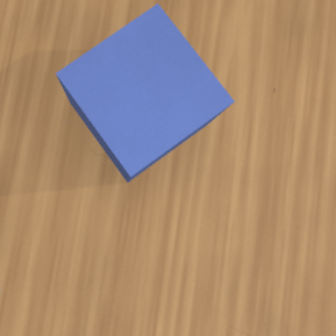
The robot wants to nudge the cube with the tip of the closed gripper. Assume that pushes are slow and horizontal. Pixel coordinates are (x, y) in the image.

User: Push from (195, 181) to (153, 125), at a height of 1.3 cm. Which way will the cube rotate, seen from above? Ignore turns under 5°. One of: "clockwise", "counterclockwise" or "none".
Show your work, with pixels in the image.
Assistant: In the image, it goes mostly up.
The center of mass is at (141, 102). Projected to the push's height, it's at (140, 107).
The push's line passes through the center of mass.
Pushing up, through the center of mass, slides it with almost no turn.
Answer: none
